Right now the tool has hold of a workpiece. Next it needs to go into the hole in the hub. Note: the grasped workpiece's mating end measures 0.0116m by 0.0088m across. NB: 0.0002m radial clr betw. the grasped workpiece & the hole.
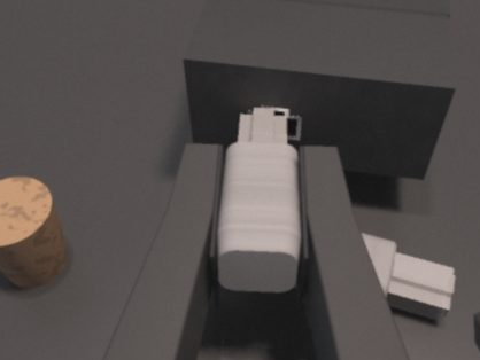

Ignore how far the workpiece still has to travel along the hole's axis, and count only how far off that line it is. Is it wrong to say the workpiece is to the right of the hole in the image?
Yes
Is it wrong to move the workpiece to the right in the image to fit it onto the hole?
No
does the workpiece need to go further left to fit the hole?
no
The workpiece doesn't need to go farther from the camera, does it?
Yes, it does.
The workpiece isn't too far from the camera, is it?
No, it isn't.
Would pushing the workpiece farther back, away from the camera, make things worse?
No
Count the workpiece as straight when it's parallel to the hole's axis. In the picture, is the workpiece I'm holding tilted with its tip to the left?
Yes
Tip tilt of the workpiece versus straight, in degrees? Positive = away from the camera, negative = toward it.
+11°
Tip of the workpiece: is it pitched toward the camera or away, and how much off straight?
Away, 11°
